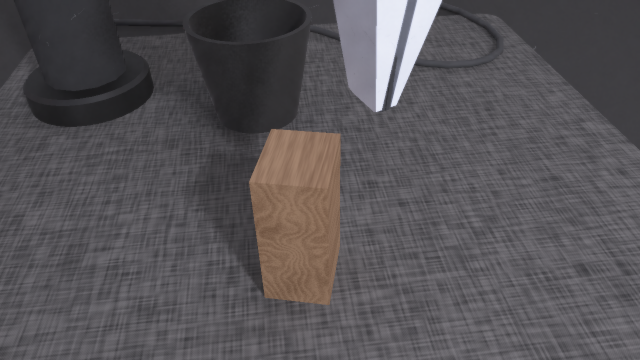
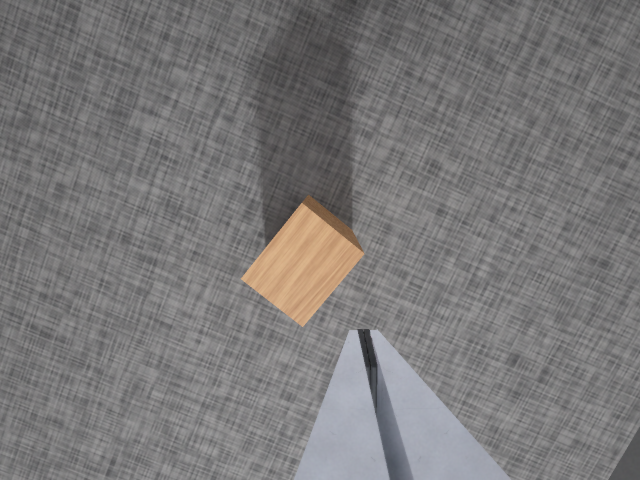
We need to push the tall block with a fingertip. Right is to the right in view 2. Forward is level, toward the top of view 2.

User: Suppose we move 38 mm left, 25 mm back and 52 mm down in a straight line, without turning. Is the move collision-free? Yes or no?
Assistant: Yes
